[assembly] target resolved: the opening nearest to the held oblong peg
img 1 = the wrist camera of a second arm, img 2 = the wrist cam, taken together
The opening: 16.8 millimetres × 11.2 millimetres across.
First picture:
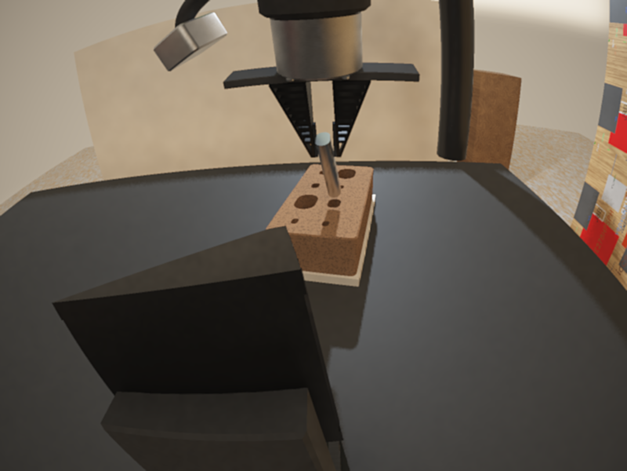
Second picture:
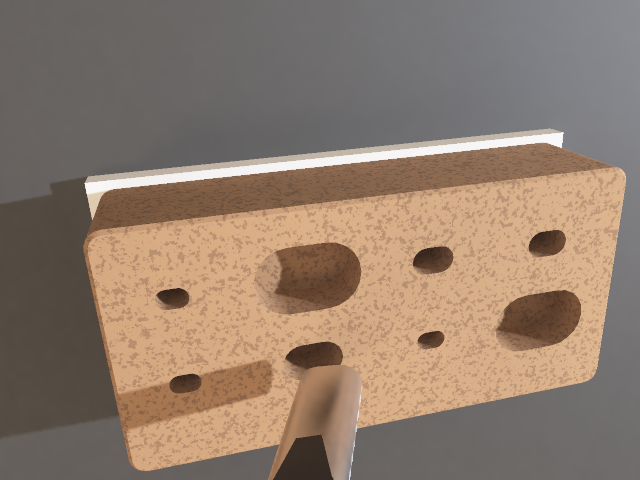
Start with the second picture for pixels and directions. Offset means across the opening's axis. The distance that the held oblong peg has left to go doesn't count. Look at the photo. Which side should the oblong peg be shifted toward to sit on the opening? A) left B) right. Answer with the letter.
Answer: A
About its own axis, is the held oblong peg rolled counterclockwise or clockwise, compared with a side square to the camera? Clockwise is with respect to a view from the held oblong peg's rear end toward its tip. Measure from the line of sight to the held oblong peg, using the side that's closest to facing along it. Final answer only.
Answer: Counterclockwise
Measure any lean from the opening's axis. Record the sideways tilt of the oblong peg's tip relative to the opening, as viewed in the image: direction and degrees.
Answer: Right, 20°
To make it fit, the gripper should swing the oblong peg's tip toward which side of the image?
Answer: Left
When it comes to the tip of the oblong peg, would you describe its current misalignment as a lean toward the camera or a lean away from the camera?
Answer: Away
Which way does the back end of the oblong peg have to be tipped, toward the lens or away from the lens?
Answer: Away from the lens
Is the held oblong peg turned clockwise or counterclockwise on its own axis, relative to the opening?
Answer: Counterclockwise
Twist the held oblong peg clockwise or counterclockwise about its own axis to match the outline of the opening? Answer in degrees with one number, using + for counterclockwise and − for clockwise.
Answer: -8
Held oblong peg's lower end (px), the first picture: (334, 190)
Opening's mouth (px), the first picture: (334, 203)
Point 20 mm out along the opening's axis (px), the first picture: (333, 182)
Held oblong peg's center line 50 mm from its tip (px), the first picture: (324, 144)
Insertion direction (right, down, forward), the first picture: [0.05, 0.84, 0.54]
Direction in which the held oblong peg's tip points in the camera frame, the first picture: [0.20, 0.59, 0.78]
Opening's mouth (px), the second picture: (313, 361)
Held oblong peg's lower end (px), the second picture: (330, 384)
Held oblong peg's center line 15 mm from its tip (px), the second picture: (322, 419)
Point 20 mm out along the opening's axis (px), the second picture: (332, 405)
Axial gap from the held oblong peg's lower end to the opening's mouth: 11.2 mm
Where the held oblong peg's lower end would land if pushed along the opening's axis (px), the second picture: (320, 360)
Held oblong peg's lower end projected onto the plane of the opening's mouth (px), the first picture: (334, 202)
